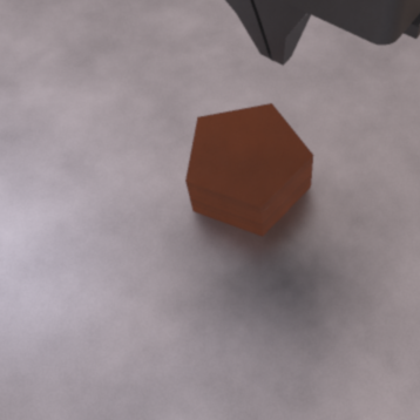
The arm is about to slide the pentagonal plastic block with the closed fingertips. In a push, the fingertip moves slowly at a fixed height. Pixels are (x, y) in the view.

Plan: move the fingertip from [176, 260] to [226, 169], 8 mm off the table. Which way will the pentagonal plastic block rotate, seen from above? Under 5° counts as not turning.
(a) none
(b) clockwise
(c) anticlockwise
b
